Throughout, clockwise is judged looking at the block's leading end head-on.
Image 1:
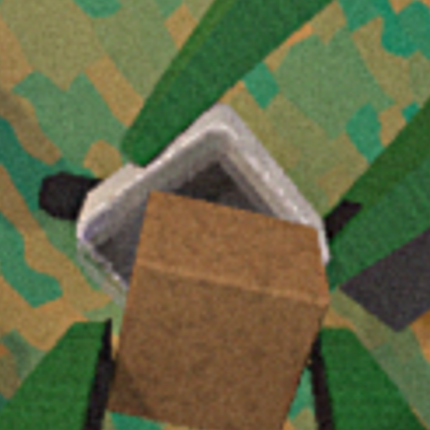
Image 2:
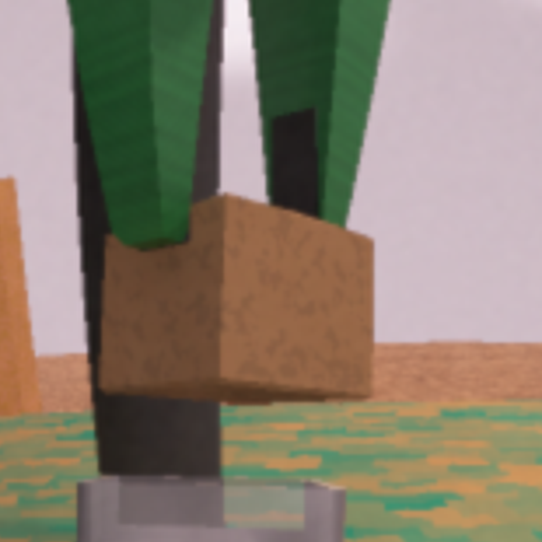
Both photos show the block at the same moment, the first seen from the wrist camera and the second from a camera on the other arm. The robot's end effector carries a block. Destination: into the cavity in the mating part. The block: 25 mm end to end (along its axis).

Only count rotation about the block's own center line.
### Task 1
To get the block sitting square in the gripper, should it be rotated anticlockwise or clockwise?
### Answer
clockwise
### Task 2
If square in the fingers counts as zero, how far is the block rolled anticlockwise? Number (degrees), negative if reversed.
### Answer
+12
